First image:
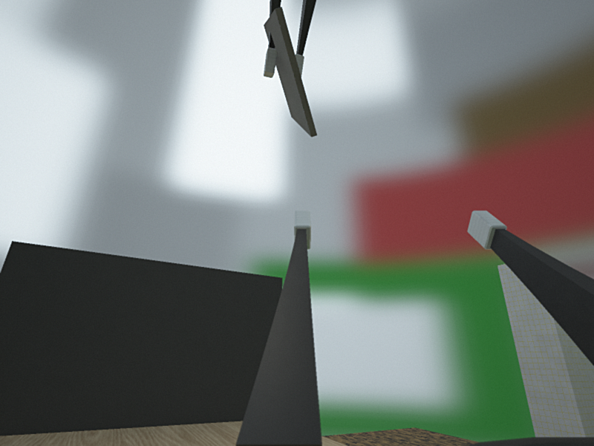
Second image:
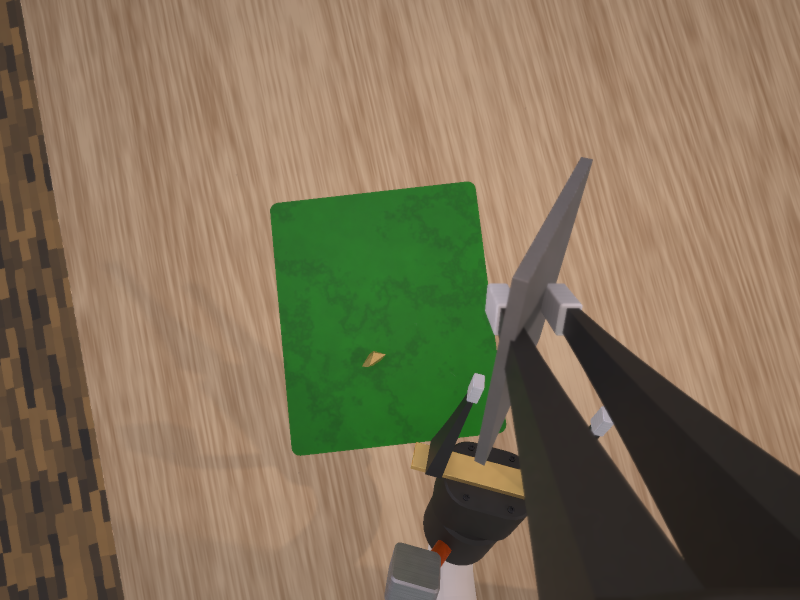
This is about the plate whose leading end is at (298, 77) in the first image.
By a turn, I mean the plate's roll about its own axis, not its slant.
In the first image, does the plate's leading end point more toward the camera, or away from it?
toward

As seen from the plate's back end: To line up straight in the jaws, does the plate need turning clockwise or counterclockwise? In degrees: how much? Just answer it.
28.9° counterclockwise
